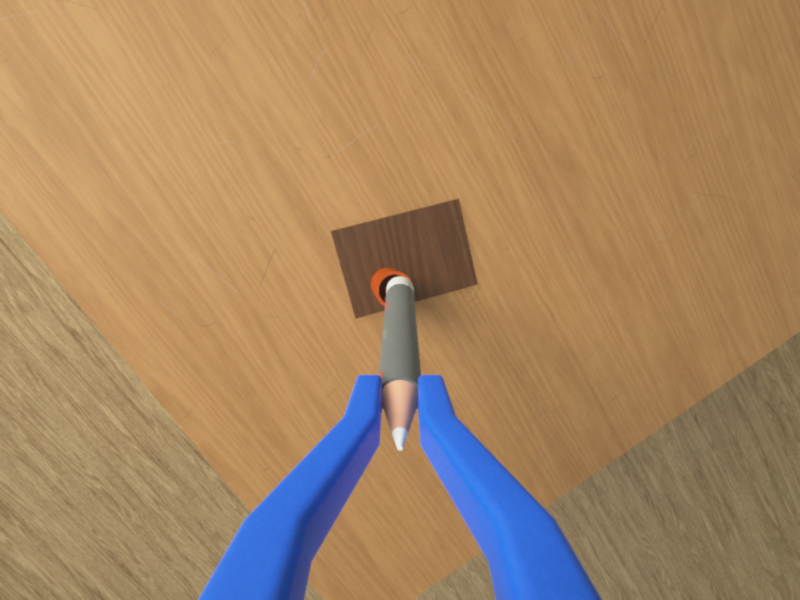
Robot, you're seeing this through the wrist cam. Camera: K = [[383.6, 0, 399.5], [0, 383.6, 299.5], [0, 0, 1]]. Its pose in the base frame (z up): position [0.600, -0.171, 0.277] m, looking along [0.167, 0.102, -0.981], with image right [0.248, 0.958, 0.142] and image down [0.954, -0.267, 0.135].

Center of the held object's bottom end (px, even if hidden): [400, 288]
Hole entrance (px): [394, 290]
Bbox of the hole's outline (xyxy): [378, 274, 409, 305]
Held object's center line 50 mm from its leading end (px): [400, 327]
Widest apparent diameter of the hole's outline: 32 px
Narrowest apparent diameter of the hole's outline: 31 px
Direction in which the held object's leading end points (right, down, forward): [0.00, -0.39, 0.92]
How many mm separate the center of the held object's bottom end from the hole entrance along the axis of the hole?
Unclear from nearly end-on: roughly 11 to 36 mm. A side view would help.
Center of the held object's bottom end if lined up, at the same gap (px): [397, 293]
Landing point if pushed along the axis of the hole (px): [396, 285]
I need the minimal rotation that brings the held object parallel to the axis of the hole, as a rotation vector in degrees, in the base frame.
[-12, -13, 0]
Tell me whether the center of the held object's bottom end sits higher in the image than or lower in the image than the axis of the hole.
Higher
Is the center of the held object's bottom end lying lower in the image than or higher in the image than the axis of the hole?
Higher
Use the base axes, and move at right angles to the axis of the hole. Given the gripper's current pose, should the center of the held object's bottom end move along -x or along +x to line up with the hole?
+x
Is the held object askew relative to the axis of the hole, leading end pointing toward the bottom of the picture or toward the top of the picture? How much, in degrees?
Up, 15°
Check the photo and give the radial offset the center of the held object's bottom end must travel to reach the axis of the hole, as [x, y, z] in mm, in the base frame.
[2.3, -1.9, 0.0]
